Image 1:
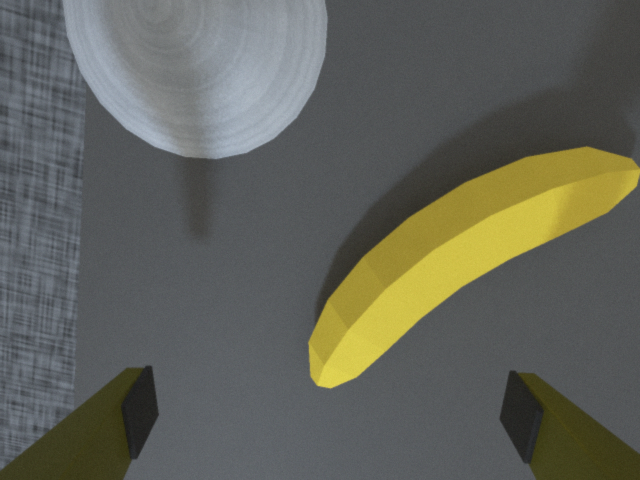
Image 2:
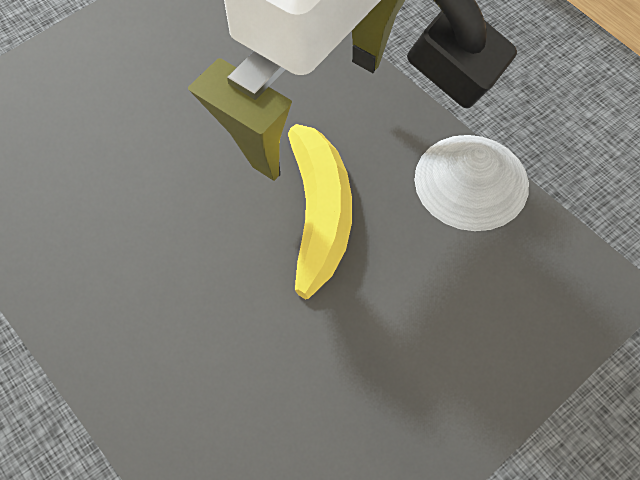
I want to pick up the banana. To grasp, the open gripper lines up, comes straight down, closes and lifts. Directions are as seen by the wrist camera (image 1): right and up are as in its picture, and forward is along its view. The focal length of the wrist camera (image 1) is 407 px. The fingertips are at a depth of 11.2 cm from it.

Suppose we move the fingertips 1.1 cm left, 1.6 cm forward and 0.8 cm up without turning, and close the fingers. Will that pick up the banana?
No

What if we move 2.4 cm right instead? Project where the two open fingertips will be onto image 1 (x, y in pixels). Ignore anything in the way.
(244, 390) and (590, 394)

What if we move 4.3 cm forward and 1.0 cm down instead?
(201, 375) and (452, 378)
